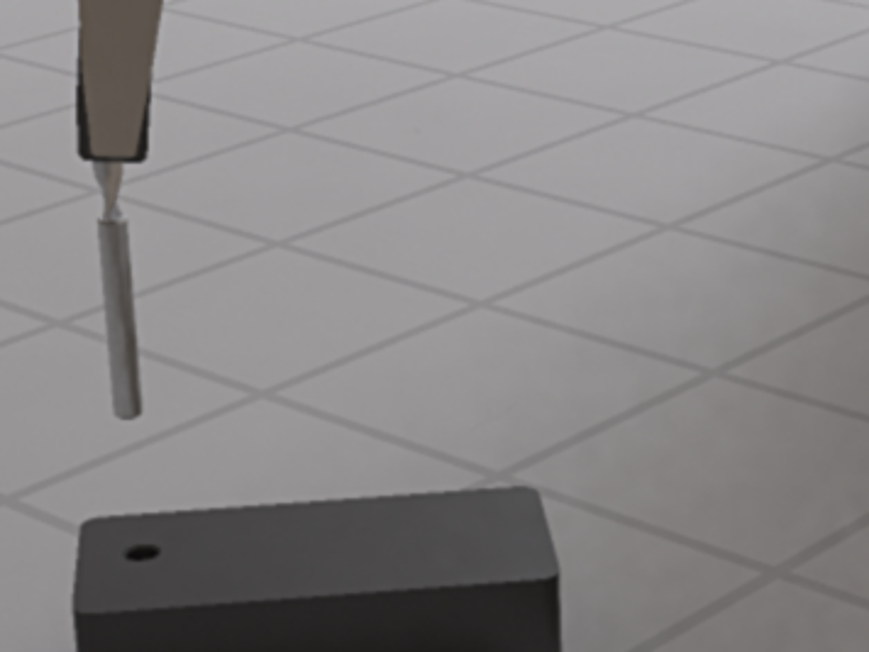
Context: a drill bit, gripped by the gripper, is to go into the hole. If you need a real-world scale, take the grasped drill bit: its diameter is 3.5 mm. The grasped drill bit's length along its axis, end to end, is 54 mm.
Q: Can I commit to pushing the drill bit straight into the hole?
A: Yes. It's lined up and straight, so guide it straight in.

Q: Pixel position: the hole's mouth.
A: [141, 552]

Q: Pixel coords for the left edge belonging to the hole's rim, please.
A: [124, 554]

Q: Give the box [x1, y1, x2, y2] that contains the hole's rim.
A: [124, 545, 158, 560]

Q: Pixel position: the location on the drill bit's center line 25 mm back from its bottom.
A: [111, 212]

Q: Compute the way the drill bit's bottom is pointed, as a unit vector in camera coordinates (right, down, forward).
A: [0.02, 0.94, 0.34]

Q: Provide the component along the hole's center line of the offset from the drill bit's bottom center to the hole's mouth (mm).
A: 17.7 mm

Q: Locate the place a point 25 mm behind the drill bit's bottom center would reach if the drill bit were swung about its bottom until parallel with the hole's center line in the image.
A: [111, 212]

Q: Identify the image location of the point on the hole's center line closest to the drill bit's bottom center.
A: [129, 415]

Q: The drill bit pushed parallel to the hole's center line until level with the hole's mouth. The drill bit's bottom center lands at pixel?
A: [140, 552]
